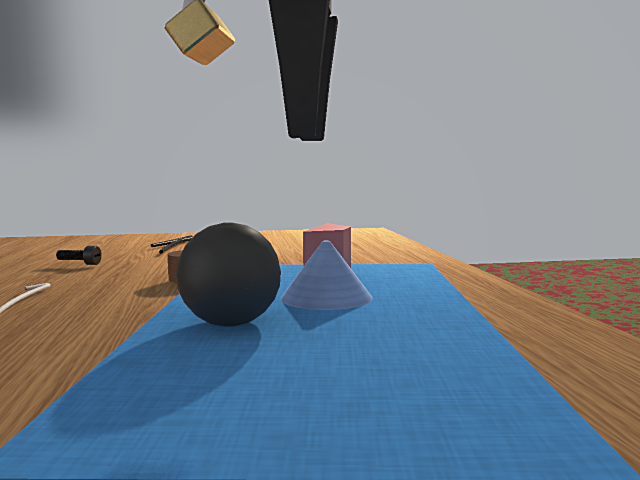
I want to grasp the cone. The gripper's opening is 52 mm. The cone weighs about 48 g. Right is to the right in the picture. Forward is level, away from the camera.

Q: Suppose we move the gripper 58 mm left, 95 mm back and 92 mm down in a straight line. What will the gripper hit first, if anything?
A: The ball
